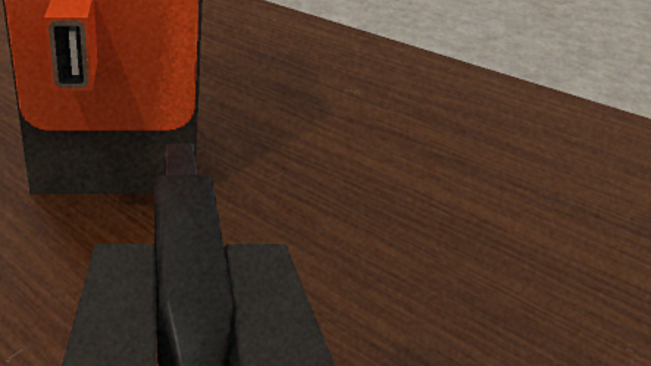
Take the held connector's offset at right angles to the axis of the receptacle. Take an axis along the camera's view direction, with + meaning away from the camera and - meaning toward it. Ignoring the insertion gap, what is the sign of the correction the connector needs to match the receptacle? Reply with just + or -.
-

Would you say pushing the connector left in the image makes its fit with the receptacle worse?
No

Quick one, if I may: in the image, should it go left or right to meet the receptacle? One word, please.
left

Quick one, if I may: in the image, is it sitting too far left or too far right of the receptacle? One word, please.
right
